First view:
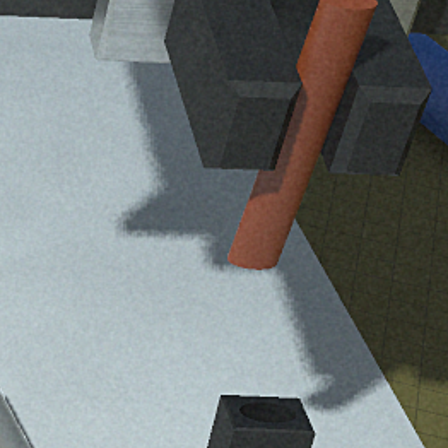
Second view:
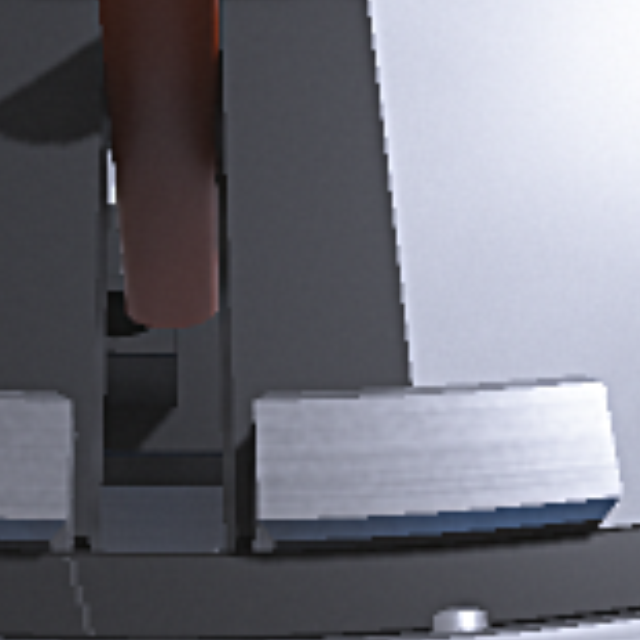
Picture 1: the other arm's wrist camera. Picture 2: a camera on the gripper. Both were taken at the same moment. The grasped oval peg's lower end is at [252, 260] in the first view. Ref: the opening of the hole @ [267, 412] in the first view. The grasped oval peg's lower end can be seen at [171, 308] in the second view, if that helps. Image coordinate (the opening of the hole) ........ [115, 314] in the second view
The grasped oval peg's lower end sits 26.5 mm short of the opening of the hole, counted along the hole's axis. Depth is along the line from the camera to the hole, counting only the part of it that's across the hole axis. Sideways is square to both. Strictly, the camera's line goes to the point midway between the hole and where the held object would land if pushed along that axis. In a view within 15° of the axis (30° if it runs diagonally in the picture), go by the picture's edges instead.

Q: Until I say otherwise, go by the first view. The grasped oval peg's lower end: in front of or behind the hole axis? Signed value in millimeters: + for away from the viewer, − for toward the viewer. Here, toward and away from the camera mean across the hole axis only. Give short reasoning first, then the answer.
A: The first view: bottom at [252, 260], hole at [267, 412]
The second view: bottom at [171, 308], hole at [115, 314]
Let g be the gap along the axis, d the offset away from the first view's camera, and s the offset to the right in the first view
s ≈ -9.1 mm
In the first view it looks 24.7 mm out along the axis: 0.82 g + 0.57 d + 0.01 s = 24.7
In the second view it looks 0.0 mm out along the axis: 0.32 g - 0.83 d + 0.45 s = 0.0
Solving: g = 26.5 mm, d = 5.3 mm
Answer: 5.3

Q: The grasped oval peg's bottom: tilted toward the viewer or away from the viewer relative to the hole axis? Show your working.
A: If it were straight, the grasped oval peg would be seen about 59° from end-on
It's seen about 51° from end-on
Its rear end leans 59 - 51 = 8° toward the viewer, so its bottom points away from the viewer
Answer: away

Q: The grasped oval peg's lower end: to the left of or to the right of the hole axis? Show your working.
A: Bottom at [252, 260], hole at [267, 412]
Gap along the axis ≈ 26.5 mm
Pushed straight in, it lands at [221, 382]
Its miss has a component of 53.1 px to the left
Scale that way ≈ 5.81 px/mm
Offset = 53.1 / 5.81 = 9.1 mm
Answer: left

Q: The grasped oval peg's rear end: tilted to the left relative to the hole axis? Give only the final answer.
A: no
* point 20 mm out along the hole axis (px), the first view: [293, 320]
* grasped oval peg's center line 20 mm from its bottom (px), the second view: [166, 200]
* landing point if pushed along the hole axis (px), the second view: [171, 382]

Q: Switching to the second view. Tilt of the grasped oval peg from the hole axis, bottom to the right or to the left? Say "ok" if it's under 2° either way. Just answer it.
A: ok
